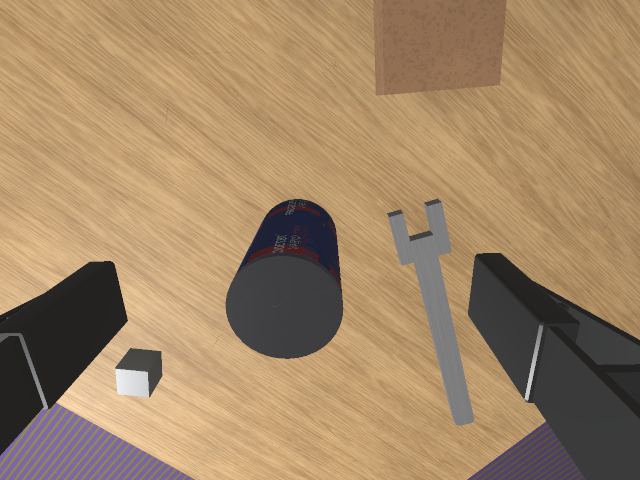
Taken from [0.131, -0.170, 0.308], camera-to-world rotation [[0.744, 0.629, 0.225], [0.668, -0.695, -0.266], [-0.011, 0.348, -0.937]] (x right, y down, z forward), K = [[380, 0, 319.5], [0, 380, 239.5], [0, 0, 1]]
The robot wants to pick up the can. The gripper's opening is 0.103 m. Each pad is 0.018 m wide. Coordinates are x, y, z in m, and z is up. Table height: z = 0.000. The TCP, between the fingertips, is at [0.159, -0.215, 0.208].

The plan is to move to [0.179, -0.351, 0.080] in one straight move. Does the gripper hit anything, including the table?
Yes

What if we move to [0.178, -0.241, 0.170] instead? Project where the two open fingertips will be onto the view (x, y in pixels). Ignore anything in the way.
[170, 317] and [417, 313]

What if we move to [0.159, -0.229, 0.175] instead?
[144, 276] and [411, 271]

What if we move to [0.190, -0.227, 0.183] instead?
[206, 330] and [475, 326]

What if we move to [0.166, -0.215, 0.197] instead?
[156, 289] and [472, 283]

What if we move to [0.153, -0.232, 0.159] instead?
[143, 255] and [385, 250]

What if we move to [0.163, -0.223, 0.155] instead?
[178, 253] and [416, 248]

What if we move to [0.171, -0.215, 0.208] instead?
[155, 315] and [496, 309]

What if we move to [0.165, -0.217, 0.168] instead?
[181, 257] and [439, 252]
